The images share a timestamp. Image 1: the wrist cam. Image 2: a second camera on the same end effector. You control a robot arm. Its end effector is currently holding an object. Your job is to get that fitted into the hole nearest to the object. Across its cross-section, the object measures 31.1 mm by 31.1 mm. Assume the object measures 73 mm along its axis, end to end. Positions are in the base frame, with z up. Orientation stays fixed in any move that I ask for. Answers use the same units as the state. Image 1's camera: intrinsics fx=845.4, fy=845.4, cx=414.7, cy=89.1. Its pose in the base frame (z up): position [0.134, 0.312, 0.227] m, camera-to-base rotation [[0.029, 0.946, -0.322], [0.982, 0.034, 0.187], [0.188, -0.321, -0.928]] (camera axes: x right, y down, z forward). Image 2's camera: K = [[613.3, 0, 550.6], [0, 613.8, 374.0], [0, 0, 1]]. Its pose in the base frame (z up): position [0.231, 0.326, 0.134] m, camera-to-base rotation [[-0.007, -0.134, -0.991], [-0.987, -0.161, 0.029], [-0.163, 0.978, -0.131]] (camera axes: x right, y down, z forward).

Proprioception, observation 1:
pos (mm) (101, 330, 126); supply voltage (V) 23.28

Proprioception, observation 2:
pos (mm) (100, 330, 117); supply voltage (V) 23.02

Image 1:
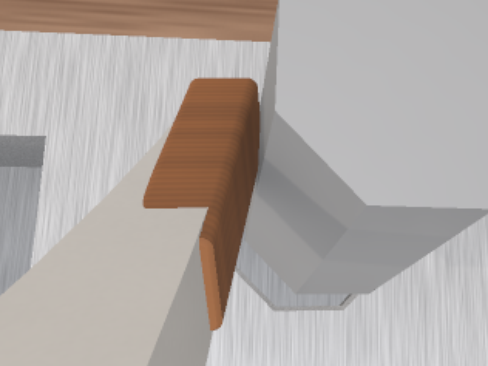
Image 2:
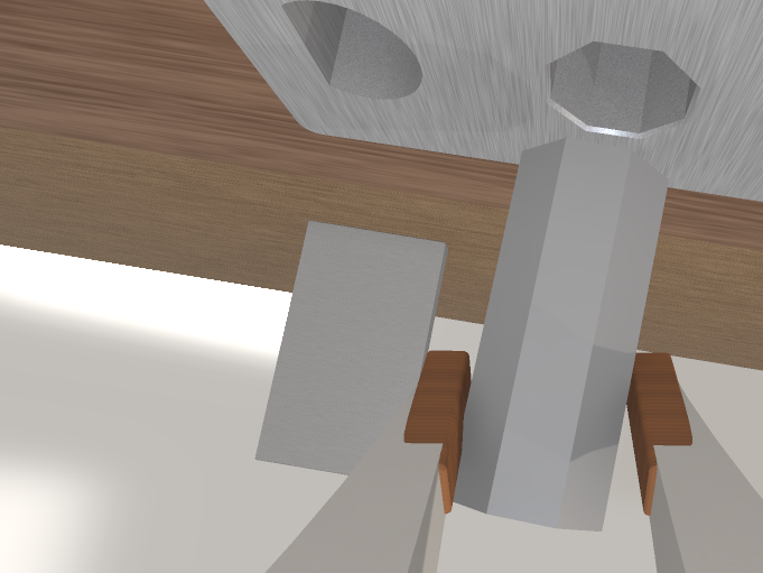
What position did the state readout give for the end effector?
(100, 330, 117)
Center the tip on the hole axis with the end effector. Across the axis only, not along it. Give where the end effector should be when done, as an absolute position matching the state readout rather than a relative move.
(100, 327, 117)
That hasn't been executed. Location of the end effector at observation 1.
(101, 330, 126)
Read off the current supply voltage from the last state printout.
23.02 V
